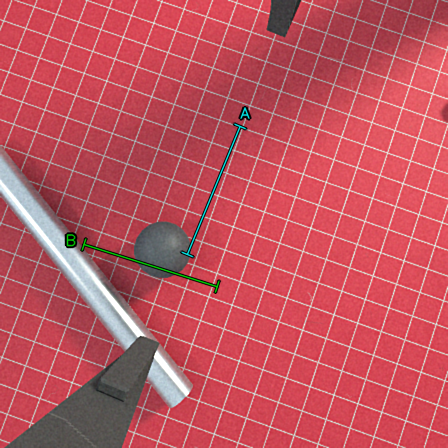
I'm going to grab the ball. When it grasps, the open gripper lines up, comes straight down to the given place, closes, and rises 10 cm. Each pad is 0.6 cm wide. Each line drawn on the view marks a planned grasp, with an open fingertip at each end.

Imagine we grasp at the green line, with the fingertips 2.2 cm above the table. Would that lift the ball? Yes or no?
No
